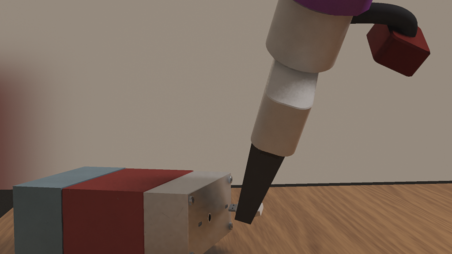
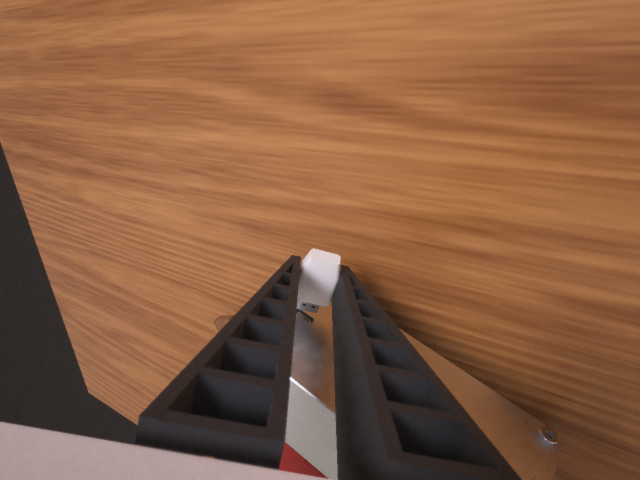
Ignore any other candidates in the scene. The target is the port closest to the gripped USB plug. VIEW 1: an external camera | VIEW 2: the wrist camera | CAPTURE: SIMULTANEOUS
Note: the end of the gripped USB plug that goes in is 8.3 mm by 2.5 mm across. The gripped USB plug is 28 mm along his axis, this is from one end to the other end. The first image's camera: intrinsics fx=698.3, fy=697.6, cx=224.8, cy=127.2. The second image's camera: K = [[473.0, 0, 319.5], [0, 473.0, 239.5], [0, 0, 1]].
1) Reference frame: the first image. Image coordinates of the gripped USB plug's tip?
(229, 207)
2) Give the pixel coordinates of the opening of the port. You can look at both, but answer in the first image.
(226, 206)
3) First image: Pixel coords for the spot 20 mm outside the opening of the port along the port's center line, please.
(249, 207)
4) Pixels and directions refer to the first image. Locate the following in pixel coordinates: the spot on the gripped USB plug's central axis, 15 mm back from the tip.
(246, 208)
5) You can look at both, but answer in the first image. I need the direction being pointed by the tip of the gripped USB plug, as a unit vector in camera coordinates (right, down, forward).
[-0.95, -0.01, 0.31]
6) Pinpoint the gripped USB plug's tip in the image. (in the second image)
(307, 309)
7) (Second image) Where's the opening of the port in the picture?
(304, 315)
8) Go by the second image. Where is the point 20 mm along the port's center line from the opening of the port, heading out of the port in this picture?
(315, 278)
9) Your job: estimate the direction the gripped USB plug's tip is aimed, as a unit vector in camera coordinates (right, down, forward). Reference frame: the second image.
[-0.25, 0.76, 0.60]
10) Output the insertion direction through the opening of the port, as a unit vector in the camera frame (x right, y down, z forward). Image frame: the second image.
[-0.22, 0.78, 0.58]
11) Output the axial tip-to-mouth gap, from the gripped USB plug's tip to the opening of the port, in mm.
2.8
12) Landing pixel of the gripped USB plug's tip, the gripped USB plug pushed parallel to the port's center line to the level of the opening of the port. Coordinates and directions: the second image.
(305, 314)
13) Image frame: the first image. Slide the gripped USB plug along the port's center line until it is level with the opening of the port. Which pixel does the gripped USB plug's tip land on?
(226, 207)
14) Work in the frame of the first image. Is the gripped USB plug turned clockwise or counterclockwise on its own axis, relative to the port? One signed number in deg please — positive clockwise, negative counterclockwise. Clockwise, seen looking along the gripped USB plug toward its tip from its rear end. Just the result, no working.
-32
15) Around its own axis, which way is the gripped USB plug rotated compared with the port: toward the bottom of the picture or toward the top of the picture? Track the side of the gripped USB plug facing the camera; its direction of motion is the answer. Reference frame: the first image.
down
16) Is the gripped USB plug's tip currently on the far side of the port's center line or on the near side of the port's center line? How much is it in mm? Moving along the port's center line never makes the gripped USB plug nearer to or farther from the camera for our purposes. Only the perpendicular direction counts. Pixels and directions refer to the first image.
0.3 mm to the far side
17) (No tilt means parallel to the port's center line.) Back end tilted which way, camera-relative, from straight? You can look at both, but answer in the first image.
Toward the camera.
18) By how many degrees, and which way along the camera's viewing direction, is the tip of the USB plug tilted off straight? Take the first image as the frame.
2° away from the camera
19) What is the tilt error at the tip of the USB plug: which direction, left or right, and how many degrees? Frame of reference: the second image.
Left, 2°
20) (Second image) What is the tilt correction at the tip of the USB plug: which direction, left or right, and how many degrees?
Right, 2°
